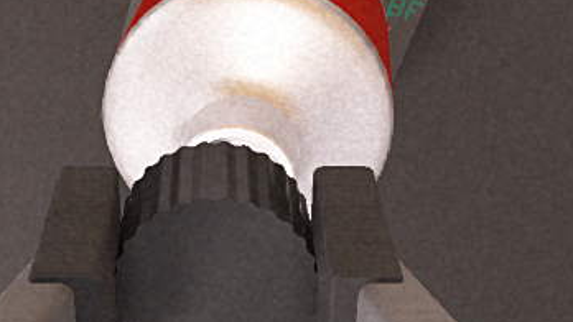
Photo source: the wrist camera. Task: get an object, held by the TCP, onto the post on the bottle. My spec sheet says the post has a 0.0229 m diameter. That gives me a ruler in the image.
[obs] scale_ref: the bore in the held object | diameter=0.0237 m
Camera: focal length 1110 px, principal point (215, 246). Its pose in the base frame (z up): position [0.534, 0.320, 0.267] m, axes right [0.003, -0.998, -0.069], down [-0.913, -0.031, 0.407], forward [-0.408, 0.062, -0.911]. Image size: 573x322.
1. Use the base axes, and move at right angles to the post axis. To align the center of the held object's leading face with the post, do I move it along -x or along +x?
-x
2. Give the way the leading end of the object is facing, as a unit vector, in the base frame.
[0.10, 0.07, -0.99]
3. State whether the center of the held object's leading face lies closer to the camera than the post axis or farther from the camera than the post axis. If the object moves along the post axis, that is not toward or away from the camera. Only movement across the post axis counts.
Closer
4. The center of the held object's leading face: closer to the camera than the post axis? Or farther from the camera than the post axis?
Closer
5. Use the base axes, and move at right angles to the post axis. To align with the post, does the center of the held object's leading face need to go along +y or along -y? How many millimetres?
0 mm
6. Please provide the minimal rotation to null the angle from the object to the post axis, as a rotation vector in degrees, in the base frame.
[-6, -1, -1]
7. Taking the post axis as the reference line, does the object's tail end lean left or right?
Right
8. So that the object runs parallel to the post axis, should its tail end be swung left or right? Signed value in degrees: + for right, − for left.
-6
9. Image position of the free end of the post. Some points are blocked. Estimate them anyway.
(234, 182)
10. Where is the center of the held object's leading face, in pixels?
(215, 226)
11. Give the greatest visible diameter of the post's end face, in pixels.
119 px
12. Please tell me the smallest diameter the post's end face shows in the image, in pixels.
104 px
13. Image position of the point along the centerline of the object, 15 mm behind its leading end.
(215, 276)
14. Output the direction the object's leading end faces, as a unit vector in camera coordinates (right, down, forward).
[0.00, -0.50, 0.87]
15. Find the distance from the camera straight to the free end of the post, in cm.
20.5 cm
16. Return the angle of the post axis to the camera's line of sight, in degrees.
28°
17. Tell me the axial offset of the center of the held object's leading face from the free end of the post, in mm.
31 mm
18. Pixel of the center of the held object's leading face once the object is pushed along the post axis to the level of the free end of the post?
(234, 139)
